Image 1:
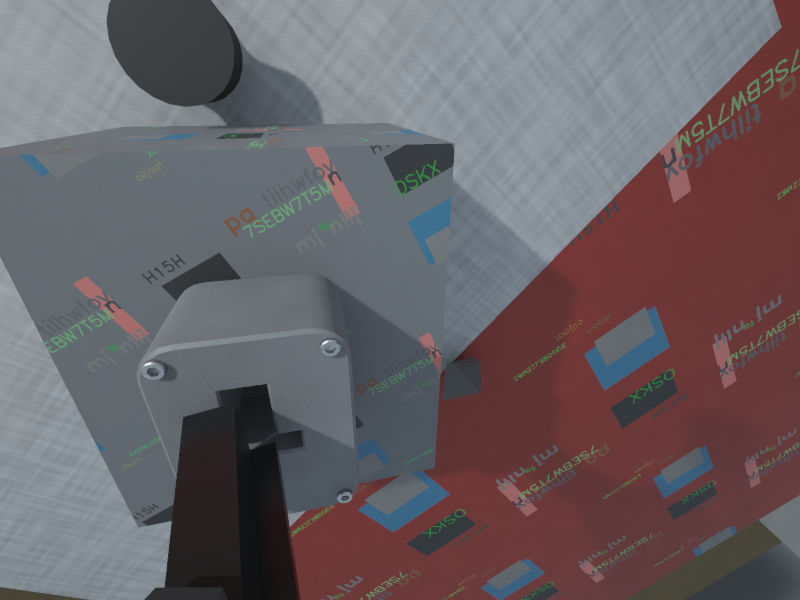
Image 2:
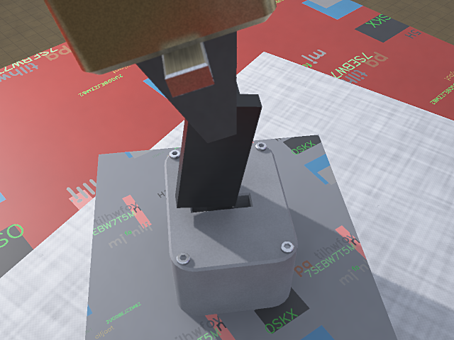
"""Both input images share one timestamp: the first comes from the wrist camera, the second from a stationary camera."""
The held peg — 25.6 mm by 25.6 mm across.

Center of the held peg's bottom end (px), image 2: [202, 184]
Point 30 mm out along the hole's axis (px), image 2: [217, 137]
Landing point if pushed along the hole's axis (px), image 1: [224, 431]
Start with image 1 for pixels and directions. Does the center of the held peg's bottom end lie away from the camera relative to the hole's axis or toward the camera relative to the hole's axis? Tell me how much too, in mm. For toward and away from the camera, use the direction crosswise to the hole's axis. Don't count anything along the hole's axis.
Away, 3 mm
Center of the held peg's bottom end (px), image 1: [222, 442]
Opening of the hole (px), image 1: [251, 424]
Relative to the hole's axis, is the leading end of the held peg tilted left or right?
Left
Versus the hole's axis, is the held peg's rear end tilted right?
Yes
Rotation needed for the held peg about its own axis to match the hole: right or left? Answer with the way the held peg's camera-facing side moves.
Right
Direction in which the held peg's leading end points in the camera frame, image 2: [-0.16, 0.66, 0.74]
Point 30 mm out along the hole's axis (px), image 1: [236, 529]
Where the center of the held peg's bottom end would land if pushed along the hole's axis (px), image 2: [202, 190]
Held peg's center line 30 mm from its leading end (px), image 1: [222, 556]
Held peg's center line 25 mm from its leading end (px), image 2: [209, 145]
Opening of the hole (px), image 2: [218, 187]
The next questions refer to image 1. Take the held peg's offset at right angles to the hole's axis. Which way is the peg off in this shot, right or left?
It's off to the left.
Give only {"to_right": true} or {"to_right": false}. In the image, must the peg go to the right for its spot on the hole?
{"to_right": true}
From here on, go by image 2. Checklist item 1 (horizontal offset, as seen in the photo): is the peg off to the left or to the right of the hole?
Left
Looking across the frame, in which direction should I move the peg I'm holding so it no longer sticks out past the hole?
To the right.
